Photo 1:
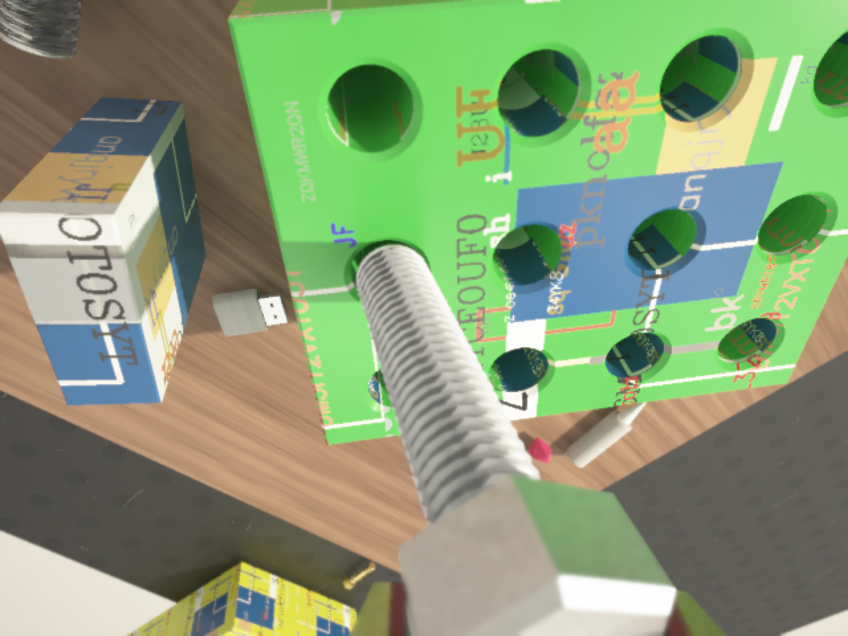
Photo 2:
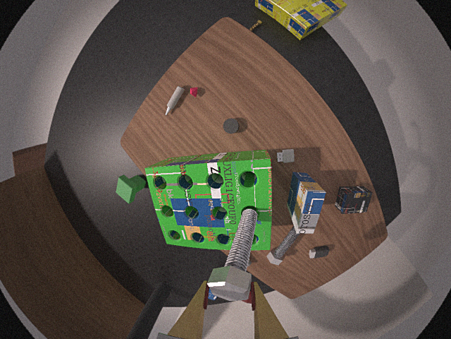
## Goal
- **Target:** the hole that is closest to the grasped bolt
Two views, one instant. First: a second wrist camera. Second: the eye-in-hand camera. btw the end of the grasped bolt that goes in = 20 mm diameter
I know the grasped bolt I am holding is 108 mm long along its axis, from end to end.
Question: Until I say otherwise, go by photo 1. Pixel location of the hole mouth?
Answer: [387, 275]

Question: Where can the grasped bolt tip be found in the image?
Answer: [391, 275]

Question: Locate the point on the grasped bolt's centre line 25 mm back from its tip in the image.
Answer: [410, 323]

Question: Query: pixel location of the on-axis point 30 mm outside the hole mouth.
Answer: [398, 345]

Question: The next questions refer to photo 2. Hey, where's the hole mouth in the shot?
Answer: [250, 213]

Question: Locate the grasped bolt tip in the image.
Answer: [249, 214]

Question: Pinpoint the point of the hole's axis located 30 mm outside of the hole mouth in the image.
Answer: [249, 227]

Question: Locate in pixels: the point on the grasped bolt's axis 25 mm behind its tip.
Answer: [246, 227]

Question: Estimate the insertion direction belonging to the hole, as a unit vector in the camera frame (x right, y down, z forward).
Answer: [0.18, -0.26, 0.95]

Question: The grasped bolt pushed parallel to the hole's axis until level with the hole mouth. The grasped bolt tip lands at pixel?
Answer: [249, 214]

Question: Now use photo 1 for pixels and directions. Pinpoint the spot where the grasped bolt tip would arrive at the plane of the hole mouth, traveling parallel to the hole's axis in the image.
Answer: [390, 272]

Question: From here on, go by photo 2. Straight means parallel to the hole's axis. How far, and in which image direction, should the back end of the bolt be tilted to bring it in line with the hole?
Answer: 6° to the right

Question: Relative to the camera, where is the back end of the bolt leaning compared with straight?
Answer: Away from the camera

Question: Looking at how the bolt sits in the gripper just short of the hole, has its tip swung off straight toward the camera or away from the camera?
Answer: Its tip has swung 6° toward the camera.

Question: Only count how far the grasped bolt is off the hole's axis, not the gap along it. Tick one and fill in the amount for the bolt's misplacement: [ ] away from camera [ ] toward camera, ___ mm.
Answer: Away from camera, 0.9 mm

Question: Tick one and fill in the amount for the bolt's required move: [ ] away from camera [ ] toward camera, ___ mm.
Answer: Toward camera, 0.9 mm
